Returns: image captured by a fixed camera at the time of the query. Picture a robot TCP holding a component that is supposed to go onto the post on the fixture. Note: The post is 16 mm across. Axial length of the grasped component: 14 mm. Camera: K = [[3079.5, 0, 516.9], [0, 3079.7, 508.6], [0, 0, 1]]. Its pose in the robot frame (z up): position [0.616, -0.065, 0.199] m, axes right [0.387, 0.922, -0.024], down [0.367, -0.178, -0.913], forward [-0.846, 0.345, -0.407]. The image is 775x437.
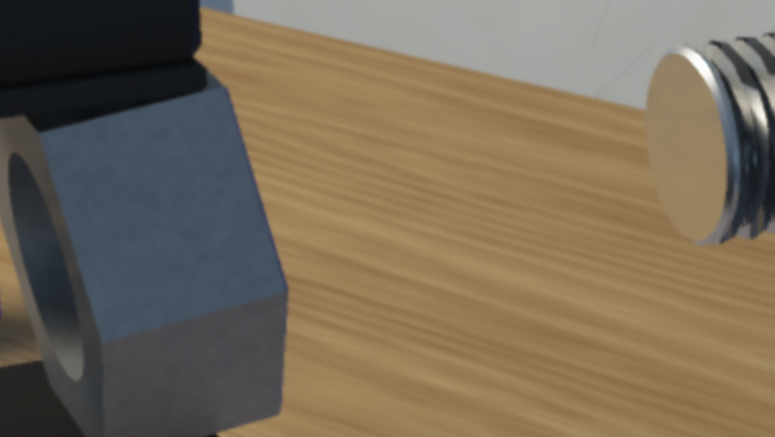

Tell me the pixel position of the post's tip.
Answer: (685, 147)

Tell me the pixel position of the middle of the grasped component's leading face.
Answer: (224, 219)

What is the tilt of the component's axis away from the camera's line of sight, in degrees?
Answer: 77

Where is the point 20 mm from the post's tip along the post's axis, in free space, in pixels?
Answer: (443, 184)

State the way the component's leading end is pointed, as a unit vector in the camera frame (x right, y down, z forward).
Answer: [0.92, -0.28, 0.29]

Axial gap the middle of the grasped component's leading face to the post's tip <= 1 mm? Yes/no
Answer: No

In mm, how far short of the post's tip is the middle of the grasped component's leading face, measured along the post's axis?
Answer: 37.1 mm

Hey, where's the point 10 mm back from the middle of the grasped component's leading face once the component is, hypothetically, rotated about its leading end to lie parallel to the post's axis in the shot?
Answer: (91, 240)

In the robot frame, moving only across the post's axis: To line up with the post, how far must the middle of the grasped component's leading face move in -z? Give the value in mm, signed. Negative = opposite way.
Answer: -0.2

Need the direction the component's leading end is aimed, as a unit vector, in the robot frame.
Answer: [0.01, 0.99, 0.11]

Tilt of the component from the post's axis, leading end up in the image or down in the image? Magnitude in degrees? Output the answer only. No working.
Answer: 6 degrees up

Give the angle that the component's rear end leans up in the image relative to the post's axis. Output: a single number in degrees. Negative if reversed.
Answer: -6

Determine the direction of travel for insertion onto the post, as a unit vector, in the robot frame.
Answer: [0.00, 1.00, 0.00]

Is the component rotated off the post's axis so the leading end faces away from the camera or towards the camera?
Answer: Towards

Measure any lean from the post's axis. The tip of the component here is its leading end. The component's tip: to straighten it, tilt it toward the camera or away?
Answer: Away, by 2°.

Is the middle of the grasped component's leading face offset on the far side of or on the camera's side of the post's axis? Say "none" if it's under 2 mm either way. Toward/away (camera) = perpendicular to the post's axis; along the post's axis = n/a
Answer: none

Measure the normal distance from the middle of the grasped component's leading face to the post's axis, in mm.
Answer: 0.3
